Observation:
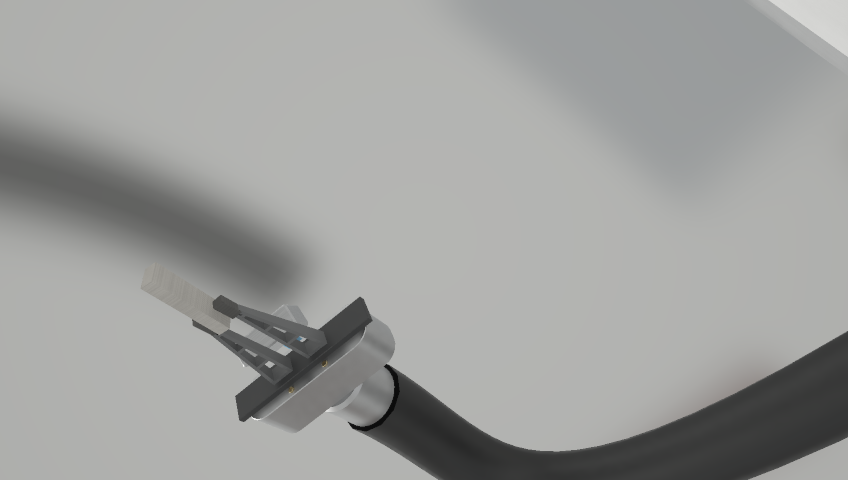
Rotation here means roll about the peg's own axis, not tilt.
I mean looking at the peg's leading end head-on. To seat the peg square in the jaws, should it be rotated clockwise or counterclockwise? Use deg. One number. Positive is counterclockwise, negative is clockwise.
+11
